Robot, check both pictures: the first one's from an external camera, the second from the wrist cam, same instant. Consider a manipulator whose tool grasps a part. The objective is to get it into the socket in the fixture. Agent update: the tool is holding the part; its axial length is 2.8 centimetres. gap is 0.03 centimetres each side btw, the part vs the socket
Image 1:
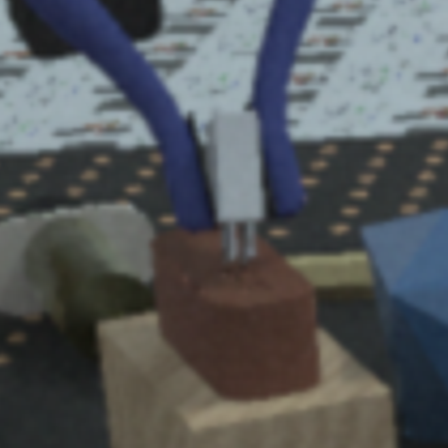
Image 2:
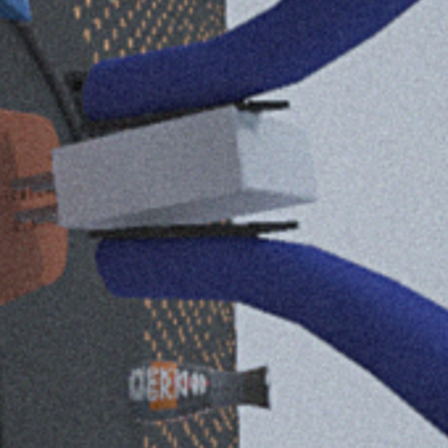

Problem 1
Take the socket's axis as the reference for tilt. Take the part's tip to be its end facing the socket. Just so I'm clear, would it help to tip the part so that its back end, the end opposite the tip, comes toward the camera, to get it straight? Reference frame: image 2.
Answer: No

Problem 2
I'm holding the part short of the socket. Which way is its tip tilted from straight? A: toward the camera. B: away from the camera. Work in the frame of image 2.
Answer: B

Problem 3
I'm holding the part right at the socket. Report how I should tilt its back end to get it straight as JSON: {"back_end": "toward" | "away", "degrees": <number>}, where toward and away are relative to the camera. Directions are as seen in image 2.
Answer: {"back_end": "away", "degrees": 20}

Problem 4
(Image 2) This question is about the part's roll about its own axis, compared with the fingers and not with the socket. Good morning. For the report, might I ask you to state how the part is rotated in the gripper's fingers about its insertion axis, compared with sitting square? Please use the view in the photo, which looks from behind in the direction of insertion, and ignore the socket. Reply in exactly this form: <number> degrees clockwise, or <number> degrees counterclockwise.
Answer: 7 degrees clockwise

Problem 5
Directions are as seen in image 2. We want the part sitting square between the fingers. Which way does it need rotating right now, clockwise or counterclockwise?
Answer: It needs rotating counterclockwise, by 7°.

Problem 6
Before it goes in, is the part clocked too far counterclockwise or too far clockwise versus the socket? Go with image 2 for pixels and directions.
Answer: clockwise

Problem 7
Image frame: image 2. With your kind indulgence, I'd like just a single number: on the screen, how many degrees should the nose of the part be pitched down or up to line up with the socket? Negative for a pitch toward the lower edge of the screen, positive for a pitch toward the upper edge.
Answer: +7°

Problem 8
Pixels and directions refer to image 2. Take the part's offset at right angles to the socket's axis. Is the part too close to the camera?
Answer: Yes.

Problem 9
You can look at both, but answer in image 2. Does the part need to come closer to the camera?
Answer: No.
